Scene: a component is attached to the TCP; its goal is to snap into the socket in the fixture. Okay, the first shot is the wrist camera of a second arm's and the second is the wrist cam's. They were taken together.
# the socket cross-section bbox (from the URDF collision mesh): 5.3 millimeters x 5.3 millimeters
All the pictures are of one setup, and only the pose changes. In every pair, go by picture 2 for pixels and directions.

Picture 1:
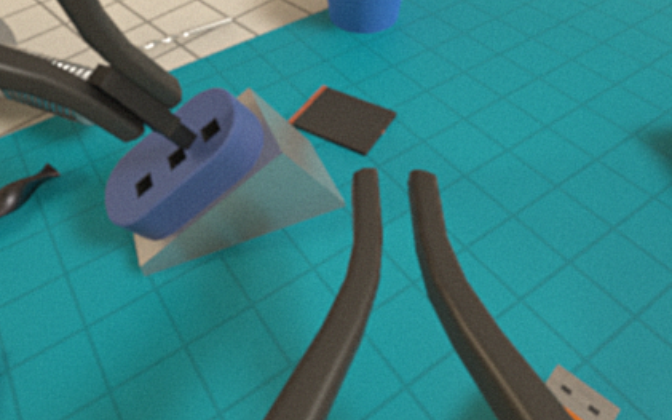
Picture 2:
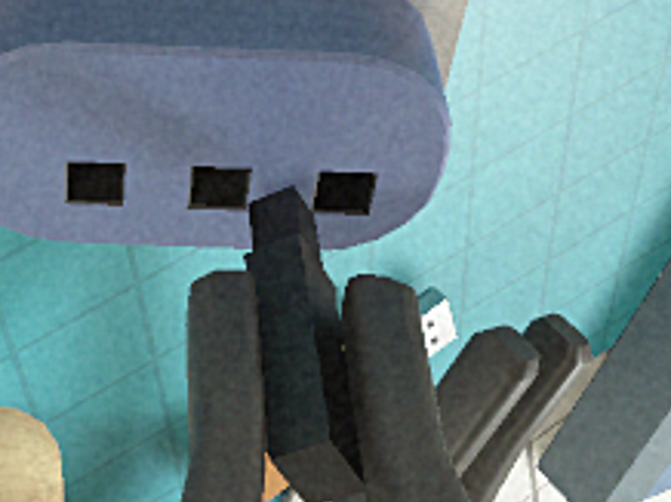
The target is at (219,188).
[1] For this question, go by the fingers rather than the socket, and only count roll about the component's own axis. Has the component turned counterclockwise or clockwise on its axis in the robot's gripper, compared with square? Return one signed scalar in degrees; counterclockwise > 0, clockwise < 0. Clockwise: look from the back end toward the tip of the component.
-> 32
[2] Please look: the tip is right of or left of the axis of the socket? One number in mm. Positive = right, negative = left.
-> 5.8
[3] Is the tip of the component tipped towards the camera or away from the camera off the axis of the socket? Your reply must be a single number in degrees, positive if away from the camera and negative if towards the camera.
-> 2
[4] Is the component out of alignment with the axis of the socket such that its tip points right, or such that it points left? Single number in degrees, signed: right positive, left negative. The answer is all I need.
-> -2
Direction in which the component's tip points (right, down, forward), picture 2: [0.01, -0.66, 0.75]

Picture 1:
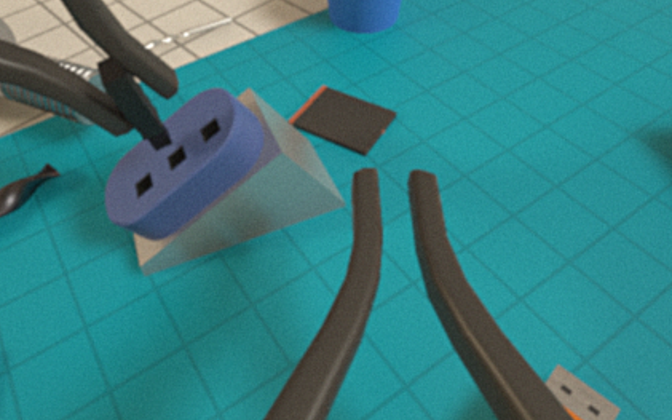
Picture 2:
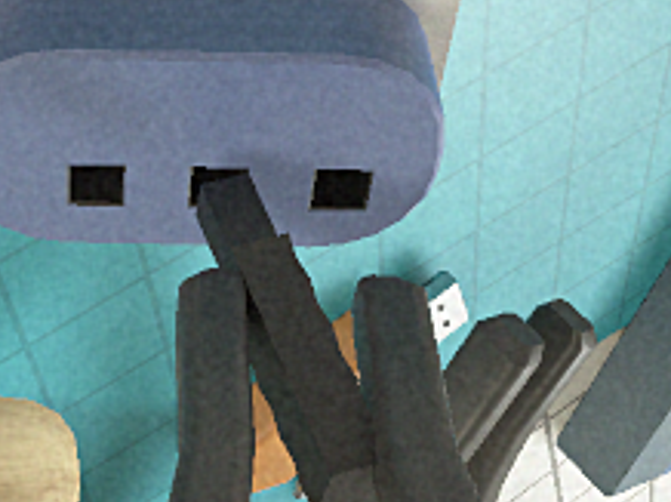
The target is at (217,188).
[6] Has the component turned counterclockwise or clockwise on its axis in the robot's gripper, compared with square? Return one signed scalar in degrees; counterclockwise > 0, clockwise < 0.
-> -2
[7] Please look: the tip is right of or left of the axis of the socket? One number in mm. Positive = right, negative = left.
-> 0.3
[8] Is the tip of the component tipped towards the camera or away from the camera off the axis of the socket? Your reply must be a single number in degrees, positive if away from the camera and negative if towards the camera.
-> -12
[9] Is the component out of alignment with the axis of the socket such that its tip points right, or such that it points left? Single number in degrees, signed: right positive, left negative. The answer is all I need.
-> -18
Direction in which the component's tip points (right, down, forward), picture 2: [-0.30, -0.77, 0.57]

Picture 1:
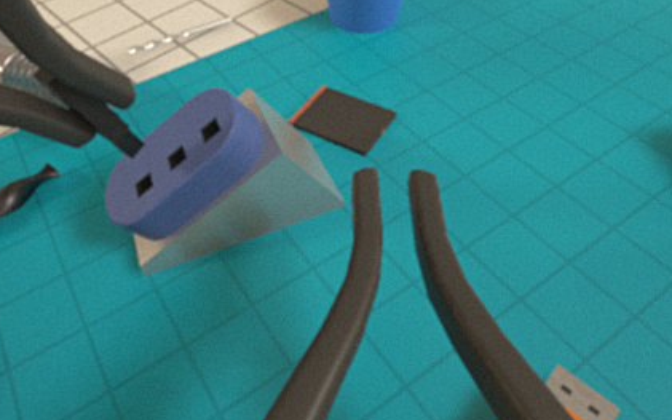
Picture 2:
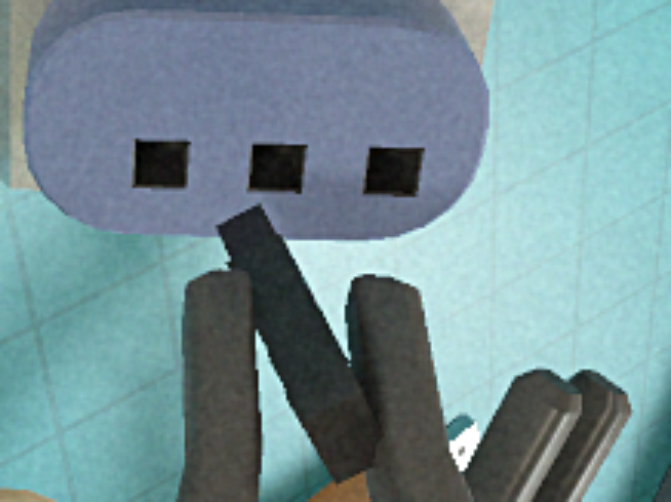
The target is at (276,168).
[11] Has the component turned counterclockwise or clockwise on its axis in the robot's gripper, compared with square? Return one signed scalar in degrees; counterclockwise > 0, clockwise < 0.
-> 29
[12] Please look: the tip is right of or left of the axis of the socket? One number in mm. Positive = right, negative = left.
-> -4.1
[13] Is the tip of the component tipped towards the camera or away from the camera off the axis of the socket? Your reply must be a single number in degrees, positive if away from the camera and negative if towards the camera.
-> -3
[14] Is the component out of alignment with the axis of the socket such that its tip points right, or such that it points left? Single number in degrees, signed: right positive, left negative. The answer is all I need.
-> -10
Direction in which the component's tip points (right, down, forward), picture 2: [-0.16, -0.48, 0.87]

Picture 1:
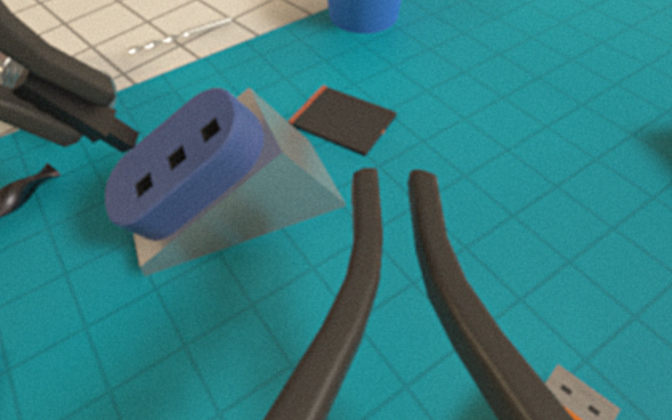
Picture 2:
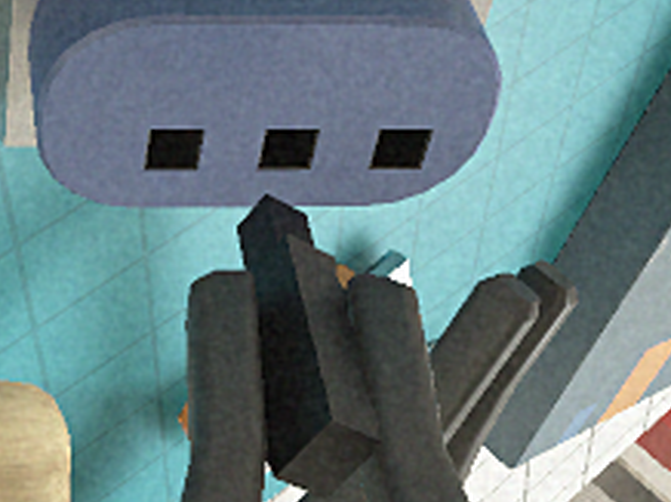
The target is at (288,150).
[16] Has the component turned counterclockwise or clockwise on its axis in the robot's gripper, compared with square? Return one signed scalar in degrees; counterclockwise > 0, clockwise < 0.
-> -31
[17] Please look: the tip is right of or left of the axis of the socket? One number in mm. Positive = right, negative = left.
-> -3.5
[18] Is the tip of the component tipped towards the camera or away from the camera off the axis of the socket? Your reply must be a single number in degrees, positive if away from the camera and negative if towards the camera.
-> 8
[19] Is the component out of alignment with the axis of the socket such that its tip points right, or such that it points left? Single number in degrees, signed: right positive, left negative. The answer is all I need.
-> 0
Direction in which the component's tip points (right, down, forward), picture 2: [-0.04, -0.58, 0.82]

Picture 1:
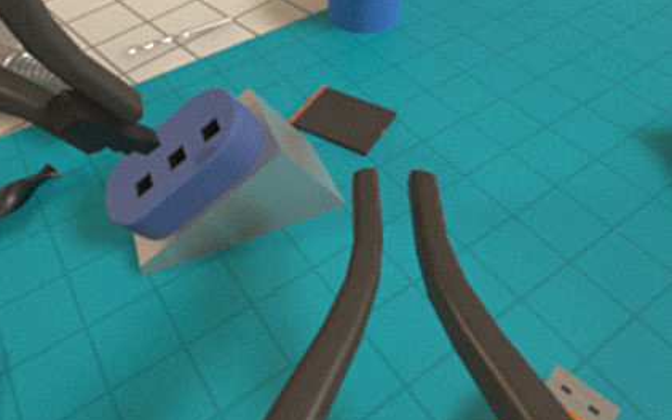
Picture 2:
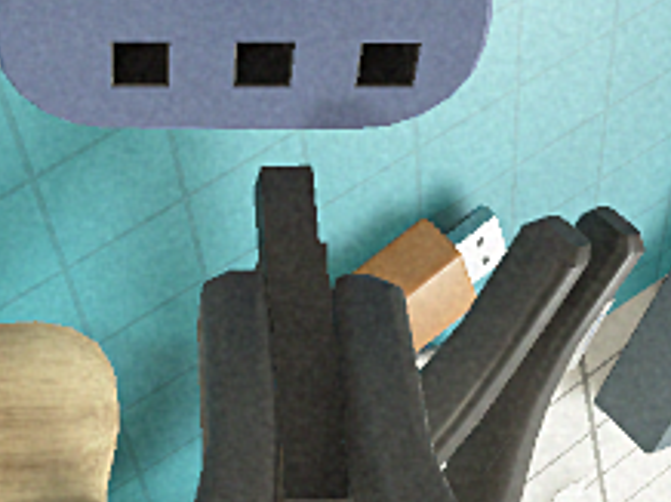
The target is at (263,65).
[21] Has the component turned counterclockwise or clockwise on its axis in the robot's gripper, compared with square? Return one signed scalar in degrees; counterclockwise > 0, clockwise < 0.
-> -1
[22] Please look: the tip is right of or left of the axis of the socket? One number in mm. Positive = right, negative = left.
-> 0.8
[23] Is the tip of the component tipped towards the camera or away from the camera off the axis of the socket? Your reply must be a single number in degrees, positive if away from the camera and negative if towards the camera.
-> -22
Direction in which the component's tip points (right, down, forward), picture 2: [-0.01, -0.90, 0.43]

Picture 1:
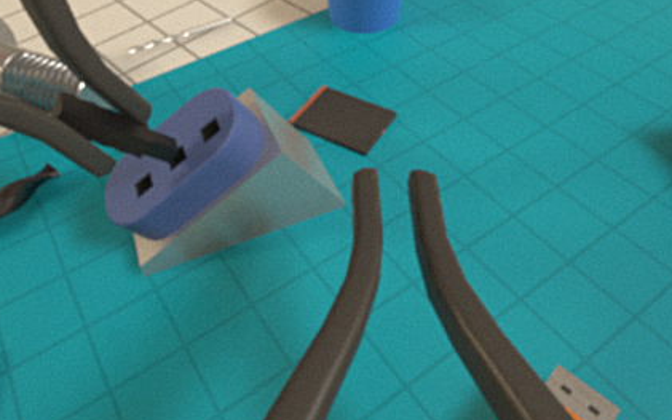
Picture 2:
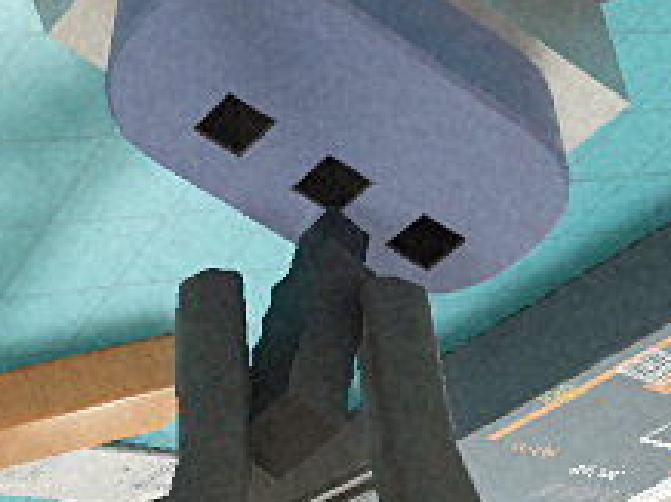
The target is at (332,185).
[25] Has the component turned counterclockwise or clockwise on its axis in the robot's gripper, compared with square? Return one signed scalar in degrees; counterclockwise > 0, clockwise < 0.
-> -33
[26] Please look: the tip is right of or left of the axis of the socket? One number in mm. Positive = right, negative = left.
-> 0.1
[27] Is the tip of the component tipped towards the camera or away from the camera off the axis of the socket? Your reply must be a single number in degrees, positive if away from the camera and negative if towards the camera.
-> 12
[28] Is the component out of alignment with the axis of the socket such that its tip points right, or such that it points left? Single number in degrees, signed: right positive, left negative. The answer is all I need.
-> 9
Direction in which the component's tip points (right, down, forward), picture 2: [0.29, -0.46, 0.84]
